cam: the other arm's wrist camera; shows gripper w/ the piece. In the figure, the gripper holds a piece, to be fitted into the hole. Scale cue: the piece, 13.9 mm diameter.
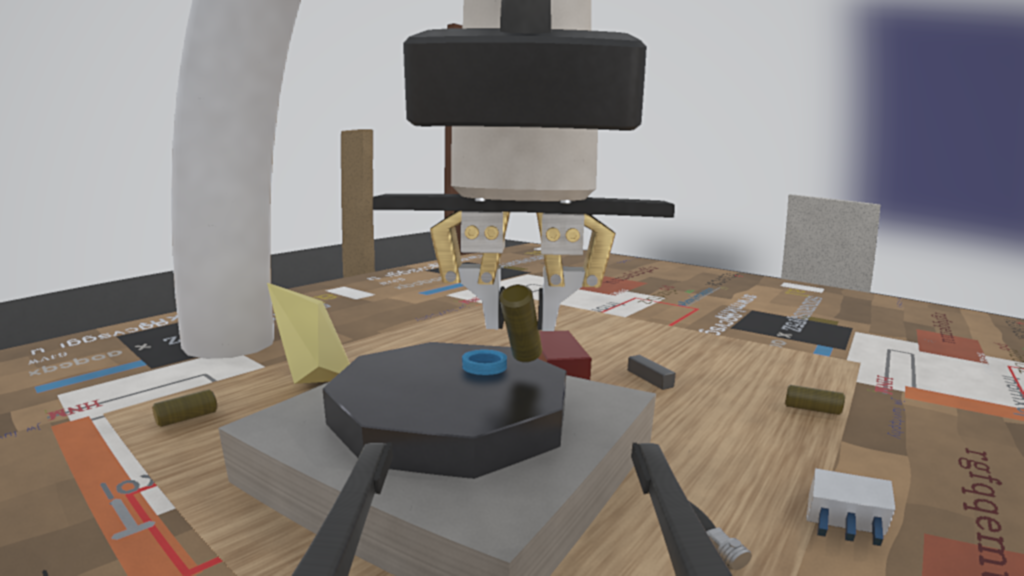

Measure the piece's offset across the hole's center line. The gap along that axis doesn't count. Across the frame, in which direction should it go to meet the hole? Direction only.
left
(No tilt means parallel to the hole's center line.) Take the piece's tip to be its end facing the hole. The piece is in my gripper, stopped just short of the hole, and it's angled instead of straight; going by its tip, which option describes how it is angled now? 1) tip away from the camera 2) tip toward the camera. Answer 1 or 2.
1
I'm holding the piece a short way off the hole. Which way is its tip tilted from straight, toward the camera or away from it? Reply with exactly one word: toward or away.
away
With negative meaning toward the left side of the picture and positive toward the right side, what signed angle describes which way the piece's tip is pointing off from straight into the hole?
+10°
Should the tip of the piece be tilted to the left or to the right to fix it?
The tip should be tilted to the left.
